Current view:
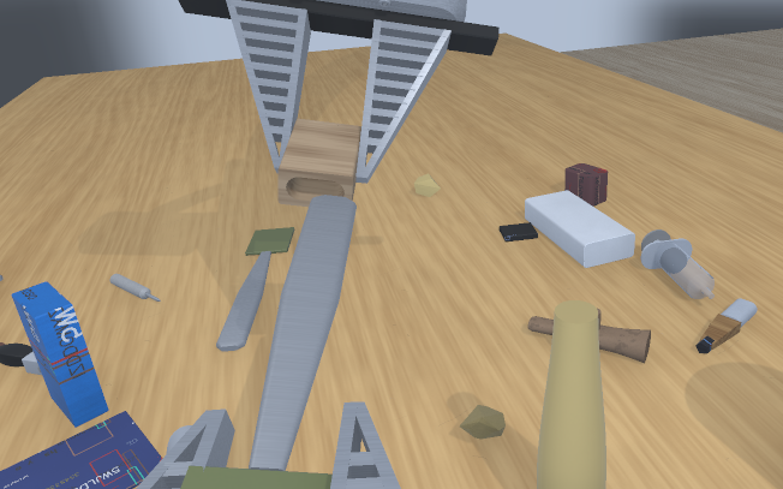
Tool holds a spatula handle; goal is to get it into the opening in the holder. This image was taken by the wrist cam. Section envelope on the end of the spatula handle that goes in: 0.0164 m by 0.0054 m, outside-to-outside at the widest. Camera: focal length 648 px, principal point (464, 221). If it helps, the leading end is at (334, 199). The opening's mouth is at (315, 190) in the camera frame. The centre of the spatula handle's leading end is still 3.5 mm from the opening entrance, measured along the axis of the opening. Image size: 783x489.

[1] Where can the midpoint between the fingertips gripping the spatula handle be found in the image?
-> (288, 416)
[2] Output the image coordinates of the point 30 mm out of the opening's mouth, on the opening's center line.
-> (301, 241)
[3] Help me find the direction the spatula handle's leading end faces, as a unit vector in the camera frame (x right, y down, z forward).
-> [-0.05, -0.50, 0.87]
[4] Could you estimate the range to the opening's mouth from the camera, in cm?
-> 24.4 cm
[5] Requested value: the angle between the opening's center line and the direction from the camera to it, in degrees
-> 36°
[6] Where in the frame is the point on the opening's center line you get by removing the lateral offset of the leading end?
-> (313, 195)
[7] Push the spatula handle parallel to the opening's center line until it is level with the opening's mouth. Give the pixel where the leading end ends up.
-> (336, 194)
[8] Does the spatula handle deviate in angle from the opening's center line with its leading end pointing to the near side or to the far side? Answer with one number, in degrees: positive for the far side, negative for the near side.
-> +7
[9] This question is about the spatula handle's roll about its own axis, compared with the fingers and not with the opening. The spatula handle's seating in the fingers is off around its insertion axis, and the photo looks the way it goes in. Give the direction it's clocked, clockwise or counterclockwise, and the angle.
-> clockwise, 12°
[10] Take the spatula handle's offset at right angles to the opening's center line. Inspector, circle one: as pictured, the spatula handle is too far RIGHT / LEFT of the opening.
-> Right
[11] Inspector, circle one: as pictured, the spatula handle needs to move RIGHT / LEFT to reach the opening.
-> Left
